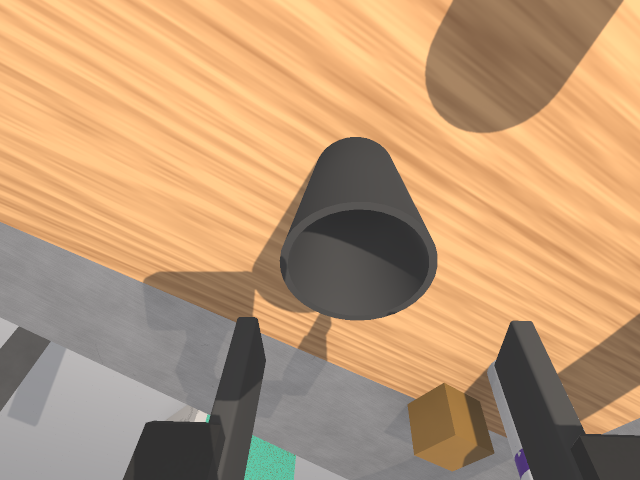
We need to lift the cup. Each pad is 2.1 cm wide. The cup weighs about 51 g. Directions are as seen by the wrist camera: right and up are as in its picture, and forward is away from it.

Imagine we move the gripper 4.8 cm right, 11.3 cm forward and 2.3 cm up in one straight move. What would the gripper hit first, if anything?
The cup
